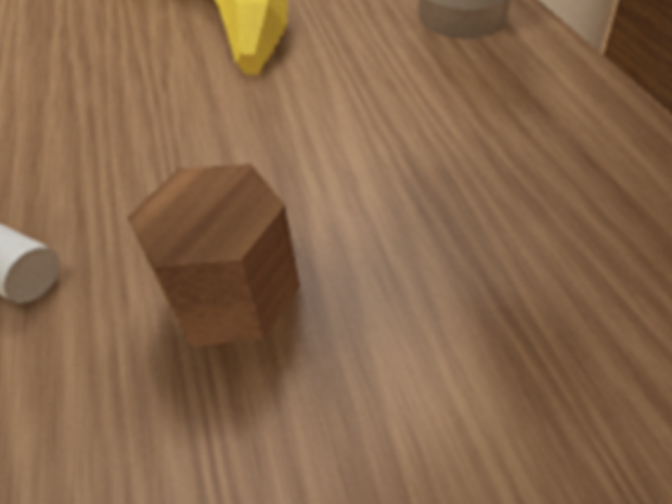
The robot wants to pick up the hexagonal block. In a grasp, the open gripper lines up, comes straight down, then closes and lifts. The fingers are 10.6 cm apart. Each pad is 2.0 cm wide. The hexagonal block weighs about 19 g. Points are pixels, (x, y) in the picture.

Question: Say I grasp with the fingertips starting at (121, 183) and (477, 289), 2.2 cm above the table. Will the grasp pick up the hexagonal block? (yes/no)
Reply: yes
